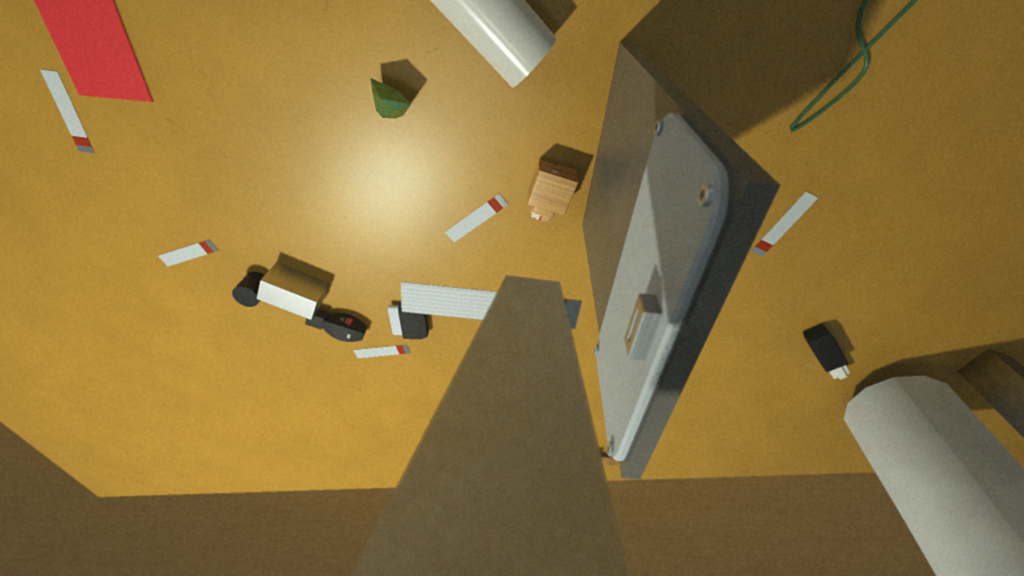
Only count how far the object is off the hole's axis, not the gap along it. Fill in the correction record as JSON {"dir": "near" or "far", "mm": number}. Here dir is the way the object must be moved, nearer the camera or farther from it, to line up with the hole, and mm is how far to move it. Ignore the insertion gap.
{"dir": "far", "mm": 5.2}
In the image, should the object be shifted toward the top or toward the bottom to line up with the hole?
Toward the bottom
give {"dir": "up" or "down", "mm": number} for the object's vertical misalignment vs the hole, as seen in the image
{"dir": "up", "mm": 1.7}
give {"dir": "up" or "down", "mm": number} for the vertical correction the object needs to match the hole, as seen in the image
{"dir": "down", "mm": 1.7}
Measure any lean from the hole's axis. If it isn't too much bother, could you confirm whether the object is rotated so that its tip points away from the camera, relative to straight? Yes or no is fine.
Yes
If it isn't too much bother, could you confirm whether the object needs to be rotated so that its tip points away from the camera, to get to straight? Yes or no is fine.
No
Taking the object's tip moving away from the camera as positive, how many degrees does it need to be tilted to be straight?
-2°
